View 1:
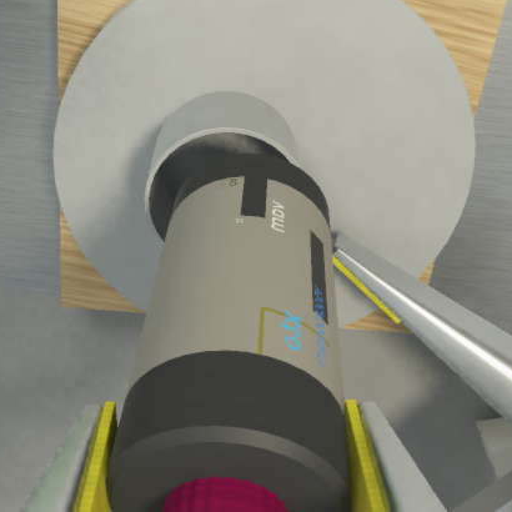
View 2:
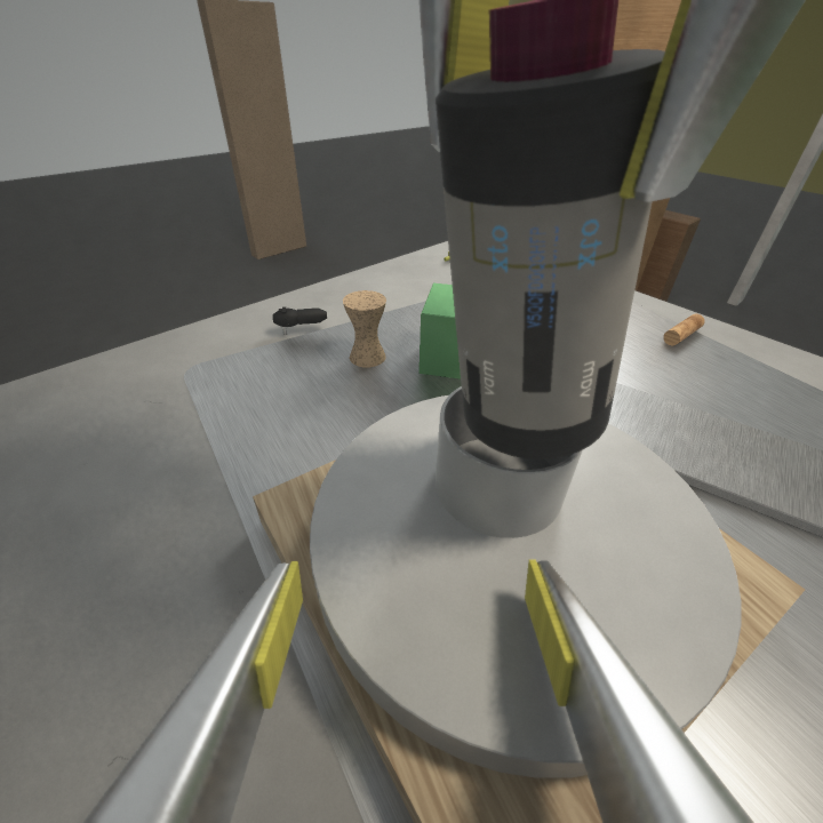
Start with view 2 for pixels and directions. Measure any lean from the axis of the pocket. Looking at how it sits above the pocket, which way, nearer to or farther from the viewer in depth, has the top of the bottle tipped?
Toward the viewer
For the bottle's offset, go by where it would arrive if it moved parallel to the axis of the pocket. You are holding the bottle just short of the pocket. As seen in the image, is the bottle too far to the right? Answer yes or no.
Yes
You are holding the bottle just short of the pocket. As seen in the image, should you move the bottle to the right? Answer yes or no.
No
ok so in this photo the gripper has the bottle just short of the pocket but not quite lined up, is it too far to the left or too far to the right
too far to the right
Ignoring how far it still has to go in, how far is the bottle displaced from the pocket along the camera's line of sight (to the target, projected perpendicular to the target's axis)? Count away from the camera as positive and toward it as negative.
-3.9 mm
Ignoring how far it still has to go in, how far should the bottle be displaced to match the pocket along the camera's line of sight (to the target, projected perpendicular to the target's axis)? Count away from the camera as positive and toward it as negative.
+3.9 mm
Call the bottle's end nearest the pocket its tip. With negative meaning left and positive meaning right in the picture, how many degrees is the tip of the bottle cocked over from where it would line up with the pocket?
8°
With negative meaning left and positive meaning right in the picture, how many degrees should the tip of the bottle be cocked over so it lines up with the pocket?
-8°
